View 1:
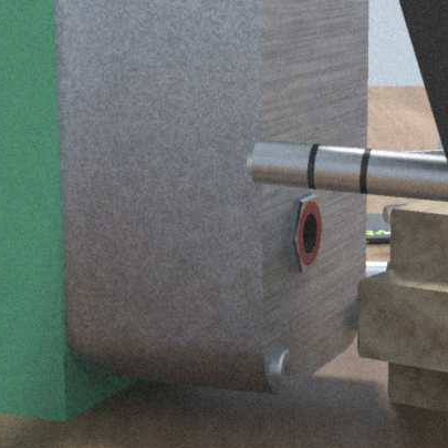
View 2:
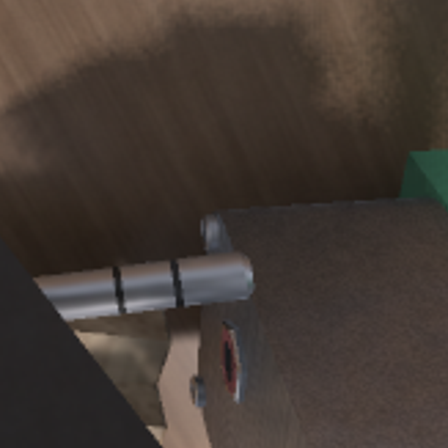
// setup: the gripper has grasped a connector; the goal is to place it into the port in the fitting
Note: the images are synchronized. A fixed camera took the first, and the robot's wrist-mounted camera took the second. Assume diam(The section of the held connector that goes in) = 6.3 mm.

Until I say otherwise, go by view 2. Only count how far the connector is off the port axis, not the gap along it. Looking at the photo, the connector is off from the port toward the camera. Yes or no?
Yes
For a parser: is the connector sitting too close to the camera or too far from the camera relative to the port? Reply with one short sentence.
It is too close to the camera.
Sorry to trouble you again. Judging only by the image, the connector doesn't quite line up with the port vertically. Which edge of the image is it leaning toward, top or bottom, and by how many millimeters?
Top, 12.5 mm
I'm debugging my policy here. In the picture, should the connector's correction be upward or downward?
Downward
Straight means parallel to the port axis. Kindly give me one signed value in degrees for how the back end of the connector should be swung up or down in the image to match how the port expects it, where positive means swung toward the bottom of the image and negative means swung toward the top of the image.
-4°
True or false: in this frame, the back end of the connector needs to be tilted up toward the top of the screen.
True
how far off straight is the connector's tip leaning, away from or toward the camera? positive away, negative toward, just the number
-8°
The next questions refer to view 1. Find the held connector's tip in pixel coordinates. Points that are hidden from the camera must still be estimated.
(250, 160)
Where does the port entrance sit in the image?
(309, 233)
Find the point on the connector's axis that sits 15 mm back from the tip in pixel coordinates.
(353, 170)
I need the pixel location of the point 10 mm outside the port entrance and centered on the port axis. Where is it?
(367, 237)
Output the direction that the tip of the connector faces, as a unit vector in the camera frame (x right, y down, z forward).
[-0.97, -0.11, 0.20]
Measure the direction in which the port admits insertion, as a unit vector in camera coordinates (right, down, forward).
[-0.94, -0.09, 0.34]
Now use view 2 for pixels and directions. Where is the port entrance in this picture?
(228, 361)
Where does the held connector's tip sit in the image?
(250, 273)
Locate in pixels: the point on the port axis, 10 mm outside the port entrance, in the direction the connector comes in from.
(166, 364)
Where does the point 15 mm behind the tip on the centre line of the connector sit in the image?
(134, 288)
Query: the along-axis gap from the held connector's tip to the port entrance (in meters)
0.0030 m
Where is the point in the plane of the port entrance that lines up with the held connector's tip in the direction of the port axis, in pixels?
(274, 272)
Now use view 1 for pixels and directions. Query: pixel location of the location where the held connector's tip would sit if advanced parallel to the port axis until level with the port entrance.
(231, 159)
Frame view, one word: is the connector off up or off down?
up
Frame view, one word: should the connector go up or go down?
down
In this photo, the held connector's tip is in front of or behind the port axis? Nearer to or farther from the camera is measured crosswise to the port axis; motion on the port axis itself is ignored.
in front
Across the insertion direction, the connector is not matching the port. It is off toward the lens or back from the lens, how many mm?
Toward the lens, 34.3 mm.
